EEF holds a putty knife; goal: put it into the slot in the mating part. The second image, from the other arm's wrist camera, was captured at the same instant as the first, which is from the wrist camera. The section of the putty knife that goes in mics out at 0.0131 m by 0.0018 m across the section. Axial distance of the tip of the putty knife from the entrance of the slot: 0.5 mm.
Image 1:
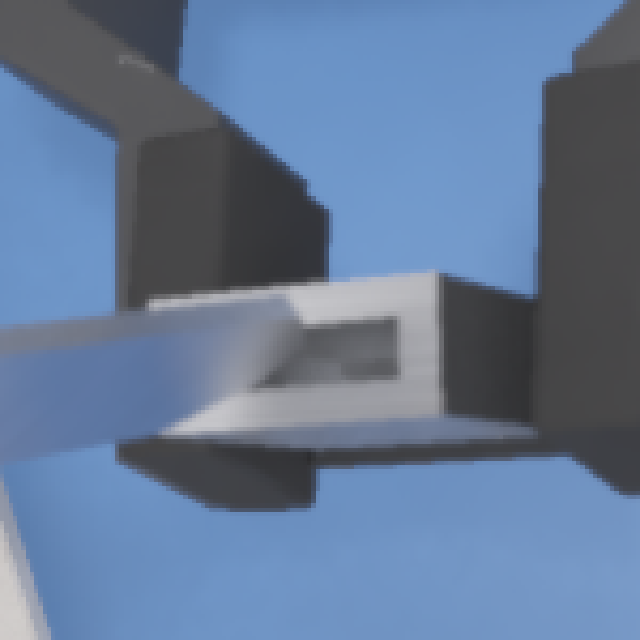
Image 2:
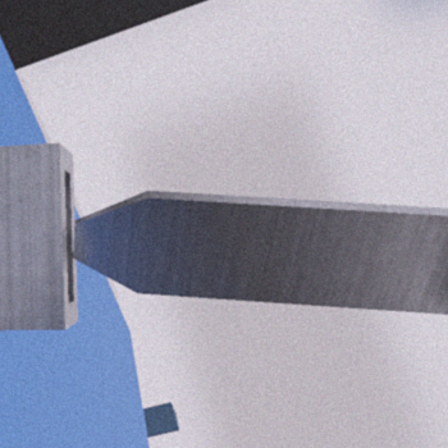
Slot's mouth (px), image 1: (288, 356)
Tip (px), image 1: (281, 356)
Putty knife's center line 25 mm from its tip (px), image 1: (76, 388)
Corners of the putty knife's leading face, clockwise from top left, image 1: (252, 371), (302, 330), (309, 340), (260, 381)
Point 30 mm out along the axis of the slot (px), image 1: (75, 321)
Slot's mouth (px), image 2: (69, 236)
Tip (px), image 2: (73, 239)
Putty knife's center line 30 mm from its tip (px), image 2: (334, 256)
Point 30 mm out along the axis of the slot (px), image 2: (340, 227)
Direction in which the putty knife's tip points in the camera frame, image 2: [-1.00, -0.06, 0.06]
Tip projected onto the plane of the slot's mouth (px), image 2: (69, 239)
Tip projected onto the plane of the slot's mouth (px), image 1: (284, 356)
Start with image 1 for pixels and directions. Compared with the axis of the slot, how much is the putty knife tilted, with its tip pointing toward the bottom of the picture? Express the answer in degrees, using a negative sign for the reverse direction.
-8.9
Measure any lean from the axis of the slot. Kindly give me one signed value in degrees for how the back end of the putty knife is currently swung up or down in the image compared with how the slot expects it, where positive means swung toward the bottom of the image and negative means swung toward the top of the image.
+8.9°
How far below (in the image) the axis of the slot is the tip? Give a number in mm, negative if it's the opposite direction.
0.1
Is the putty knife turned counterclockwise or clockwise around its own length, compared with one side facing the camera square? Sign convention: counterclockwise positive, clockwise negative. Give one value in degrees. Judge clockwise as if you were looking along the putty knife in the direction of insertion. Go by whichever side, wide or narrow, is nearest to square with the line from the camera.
28.6
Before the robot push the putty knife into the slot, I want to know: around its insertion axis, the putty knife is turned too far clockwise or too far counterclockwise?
Too far counterclockwise
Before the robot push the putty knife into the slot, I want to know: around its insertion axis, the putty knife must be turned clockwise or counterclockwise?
Clockwise
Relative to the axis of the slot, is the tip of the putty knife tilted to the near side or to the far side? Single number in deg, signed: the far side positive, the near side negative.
-3.4
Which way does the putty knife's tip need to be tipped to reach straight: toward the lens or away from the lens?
Away from the lens, by 3.4°.
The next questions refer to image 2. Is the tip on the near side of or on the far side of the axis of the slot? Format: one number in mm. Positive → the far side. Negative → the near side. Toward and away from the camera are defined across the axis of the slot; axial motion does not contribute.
0.0
